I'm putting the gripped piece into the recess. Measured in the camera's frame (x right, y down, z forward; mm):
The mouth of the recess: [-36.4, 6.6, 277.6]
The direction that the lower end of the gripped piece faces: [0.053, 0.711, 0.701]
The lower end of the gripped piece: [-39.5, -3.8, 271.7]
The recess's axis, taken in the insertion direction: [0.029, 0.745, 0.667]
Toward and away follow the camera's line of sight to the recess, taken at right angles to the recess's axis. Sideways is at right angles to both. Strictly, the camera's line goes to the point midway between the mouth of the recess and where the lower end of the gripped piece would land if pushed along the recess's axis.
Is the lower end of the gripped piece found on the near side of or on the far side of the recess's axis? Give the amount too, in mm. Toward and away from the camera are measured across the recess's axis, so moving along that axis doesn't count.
3.1 mm to the far side
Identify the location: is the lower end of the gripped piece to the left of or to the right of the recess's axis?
left
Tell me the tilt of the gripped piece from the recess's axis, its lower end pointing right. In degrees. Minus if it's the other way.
+2
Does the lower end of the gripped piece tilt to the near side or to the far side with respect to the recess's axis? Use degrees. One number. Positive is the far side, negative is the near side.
+2
